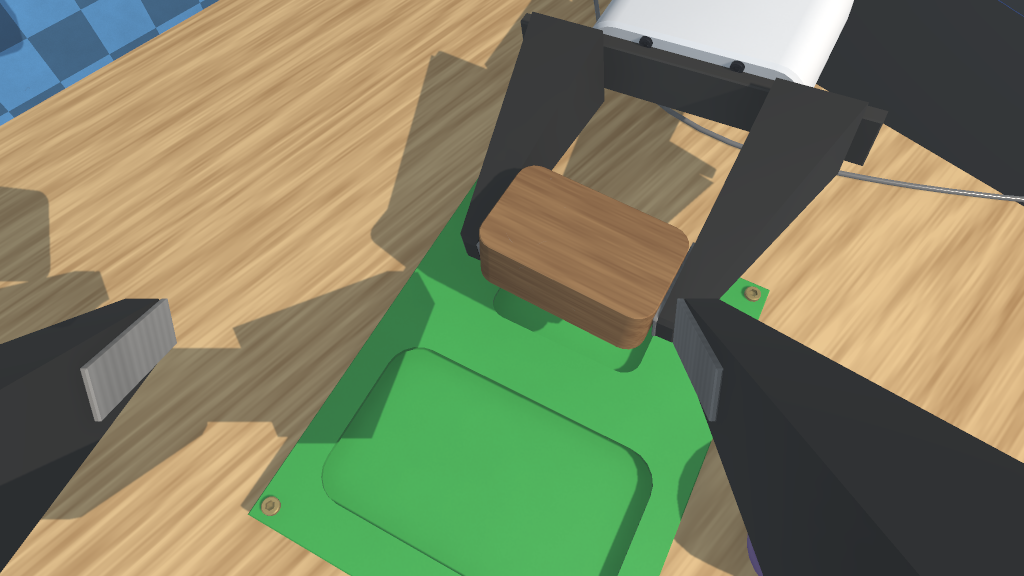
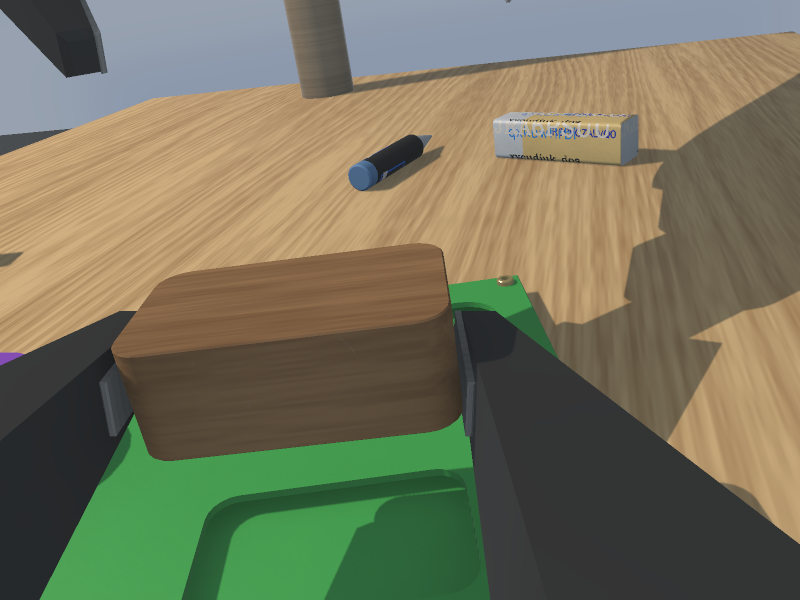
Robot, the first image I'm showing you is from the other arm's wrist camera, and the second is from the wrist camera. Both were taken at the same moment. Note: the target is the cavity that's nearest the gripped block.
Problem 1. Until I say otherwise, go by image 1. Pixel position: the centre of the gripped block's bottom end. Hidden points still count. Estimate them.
(577, 273)
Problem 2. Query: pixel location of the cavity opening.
(578, 304)
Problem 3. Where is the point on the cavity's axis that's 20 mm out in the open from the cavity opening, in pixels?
(584, 278)
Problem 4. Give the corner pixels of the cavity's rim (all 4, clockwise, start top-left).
(529, 238), (669, 300), (633, 379), (486, 309)
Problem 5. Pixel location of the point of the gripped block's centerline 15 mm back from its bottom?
(581, 249)
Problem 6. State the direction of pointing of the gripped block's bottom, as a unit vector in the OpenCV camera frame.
[-0.01, 0.48, 0.88]
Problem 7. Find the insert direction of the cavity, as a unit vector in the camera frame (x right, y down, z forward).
[-0.01, 0.48, 0.88]
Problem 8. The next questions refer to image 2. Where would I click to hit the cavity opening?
(332, 539)
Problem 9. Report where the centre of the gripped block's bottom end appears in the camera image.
(310, 392)
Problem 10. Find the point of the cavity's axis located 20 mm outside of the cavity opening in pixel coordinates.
(315, 463)
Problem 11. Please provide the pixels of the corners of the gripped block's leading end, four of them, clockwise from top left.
(190, 363), (452, 332), (466, 429), (137, 465)
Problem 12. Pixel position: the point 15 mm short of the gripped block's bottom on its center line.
(296, 326)
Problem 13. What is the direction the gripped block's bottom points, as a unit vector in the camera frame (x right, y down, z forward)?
[0.13, 0.89, 0.43]
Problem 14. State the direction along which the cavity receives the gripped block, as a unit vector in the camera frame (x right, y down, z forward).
[0.13, 0.89, 0.43]
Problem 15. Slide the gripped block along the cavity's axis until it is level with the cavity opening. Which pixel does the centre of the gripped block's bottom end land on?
(338, 517)
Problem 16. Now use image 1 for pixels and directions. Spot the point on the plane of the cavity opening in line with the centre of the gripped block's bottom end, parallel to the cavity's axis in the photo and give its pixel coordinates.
(568, 316)
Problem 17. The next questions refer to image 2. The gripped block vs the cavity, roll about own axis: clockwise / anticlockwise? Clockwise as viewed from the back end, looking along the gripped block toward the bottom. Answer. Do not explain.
clockwise
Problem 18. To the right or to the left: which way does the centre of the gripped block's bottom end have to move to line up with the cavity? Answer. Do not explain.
left
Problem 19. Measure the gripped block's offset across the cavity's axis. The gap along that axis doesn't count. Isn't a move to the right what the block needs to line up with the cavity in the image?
No
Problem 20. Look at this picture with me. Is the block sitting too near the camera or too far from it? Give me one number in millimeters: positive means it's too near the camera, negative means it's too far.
-6.0 mm
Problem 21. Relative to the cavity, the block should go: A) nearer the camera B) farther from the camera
A
